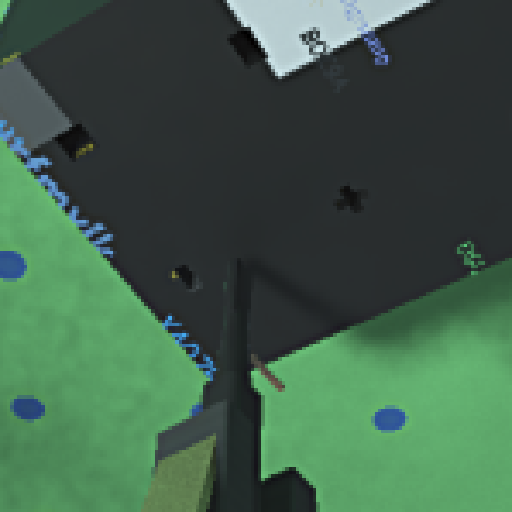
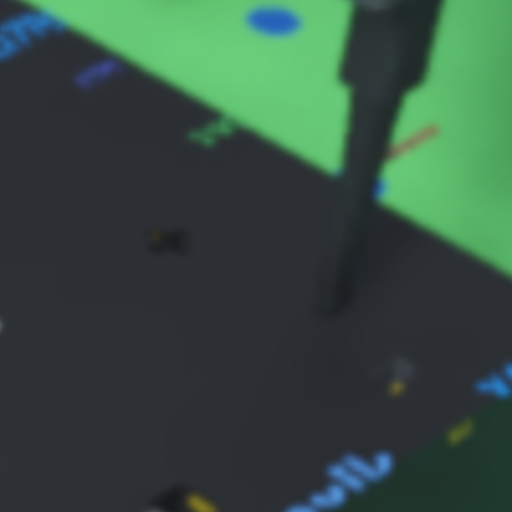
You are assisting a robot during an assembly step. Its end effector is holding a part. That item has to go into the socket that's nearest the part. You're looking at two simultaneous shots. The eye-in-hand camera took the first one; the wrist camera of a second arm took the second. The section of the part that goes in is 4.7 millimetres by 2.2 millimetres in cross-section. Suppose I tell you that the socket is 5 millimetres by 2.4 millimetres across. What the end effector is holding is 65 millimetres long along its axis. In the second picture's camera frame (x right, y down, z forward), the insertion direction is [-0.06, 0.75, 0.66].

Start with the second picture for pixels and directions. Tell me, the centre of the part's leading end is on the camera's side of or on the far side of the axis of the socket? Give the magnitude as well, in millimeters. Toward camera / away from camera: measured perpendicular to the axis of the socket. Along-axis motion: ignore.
Far side, 6 mm
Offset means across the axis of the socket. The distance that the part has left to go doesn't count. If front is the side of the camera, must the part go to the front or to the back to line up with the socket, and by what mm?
To the front, 6 mm.
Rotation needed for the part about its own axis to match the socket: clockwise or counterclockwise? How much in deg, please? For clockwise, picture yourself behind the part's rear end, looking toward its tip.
Hard to tell from this view: probably between 9° clockwise and 19° counterclockwise. A closer look or another angle would help.
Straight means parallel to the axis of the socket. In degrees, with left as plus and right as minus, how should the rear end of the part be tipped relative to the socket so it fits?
+3°
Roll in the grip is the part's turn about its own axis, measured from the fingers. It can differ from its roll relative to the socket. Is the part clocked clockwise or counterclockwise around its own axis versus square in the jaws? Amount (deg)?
Can't tell exactly from this view: somewhere between 17° clockwise and 11° counterclockwise. I'd look again from closer, or from another side.
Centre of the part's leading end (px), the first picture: (239, 268)
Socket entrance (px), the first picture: (187, 277)
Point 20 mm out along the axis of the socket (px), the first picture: (180, 361)
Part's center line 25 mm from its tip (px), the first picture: (233, 384)
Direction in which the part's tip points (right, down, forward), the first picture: [0.02, -0.71, 0.70]
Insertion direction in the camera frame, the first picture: [0.01, -0.68, 0.74]
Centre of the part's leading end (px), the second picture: (331, 308)
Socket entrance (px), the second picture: (391, 375)
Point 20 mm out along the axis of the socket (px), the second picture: (420, 206)
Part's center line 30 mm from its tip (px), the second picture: (388, 48)
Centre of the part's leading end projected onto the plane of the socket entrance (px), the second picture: (328, 328)
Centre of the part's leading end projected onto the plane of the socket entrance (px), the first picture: (240, 259)
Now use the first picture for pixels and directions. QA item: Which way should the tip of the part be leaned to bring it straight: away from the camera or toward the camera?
The tip should be leaned 3° away from the camera.
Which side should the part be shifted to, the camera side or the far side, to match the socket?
The far side, 4 mm.
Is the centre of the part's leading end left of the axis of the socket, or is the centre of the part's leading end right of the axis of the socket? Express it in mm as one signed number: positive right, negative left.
8
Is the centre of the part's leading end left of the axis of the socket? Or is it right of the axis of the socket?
Right
